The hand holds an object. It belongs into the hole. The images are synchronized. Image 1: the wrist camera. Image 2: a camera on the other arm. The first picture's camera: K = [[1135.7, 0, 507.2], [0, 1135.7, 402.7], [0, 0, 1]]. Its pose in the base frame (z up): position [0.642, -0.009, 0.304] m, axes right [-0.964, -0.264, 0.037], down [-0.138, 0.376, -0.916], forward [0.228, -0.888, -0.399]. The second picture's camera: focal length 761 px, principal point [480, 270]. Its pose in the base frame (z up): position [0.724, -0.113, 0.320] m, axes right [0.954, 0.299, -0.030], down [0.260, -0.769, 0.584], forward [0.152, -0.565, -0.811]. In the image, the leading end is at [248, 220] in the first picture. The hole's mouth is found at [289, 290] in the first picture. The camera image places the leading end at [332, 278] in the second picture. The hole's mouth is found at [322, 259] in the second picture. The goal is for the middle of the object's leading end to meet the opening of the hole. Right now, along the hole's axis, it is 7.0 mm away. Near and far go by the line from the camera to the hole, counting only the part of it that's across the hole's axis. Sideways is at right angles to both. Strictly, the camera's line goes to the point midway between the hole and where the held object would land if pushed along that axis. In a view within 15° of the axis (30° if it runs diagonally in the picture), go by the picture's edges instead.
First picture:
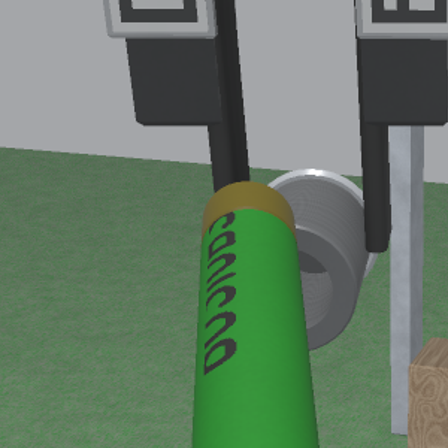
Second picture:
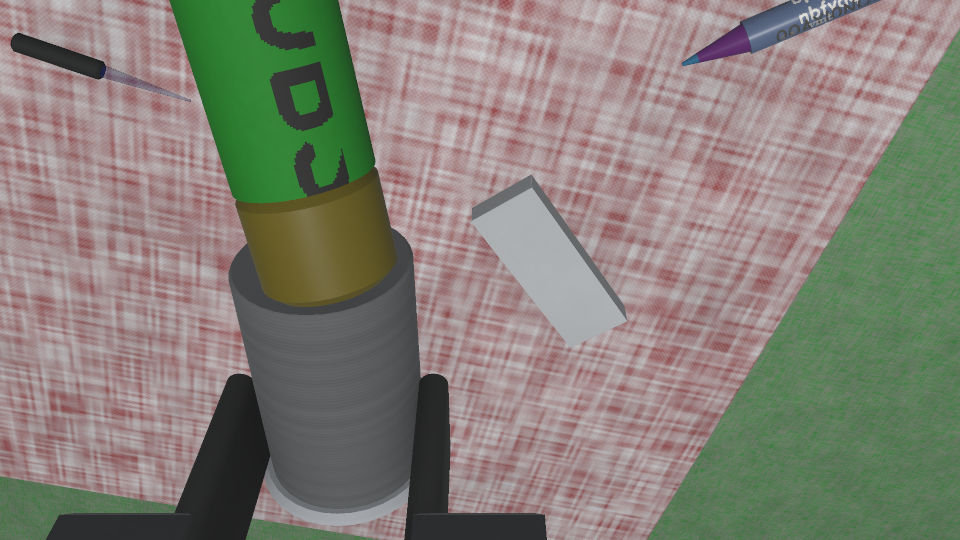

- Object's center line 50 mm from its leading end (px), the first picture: [254, 405]
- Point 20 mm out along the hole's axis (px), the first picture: [270, 333]
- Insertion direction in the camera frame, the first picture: [-0.04, -0.40, 0.91]
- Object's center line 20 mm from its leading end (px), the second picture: [277, 77]
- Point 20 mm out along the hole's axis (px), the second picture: [298, 101]
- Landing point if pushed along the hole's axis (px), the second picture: [340, 332]
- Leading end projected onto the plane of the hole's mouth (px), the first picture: [256, 209]

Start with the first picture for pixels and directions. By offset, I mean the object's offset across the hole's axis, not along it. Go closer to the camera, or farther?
Farther.

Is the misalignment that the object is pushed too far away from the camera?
No

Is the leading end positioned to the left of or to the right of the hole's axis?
Left

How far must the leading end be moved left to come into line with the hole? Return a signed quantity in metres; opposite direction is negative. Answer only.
-0.0104

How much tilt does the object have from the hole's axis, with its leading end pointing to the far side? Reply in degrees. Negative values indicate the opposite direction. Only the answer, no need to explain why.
-4

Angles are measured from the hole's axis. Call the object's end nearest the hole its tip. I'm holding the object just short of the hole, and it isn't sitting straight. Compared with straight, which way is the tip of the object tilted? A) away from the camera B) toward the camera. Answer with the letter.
B

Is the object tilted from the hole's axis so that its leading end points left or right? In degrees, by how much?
Left, 13 degrees

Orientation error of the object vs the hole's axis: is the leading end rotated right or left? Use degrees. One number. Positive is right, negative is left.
-13

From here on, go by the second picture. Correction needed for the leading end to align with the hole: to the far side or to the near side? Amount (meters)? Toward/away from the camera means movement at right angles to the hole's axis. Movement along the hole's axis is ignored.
Far side, 0.0139 m

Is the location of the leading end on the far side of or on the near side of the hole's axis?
Near side
